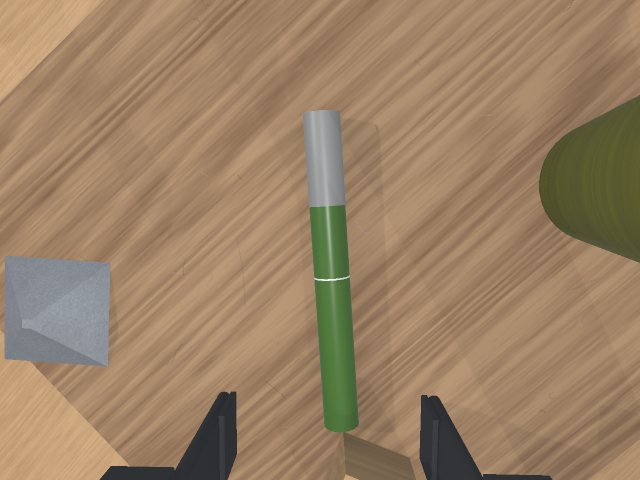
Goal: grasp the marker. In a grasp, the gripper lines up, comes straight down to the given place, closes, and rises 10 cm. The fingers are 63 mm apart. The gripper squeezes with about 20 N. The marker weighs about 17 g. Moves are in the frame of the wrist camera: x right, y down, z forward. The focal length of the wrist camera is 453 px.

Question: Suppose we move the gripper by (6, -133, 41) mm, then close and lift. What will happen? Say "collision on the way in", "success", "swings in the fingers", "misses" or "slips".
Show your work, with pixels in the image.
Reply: Open fingertips: (266, 80) and (411, 80)
Their height above the table: 6 mm
Way in: clear.
Between the pads: nothing. They close 2 mm to the side of it.
Answer: misses
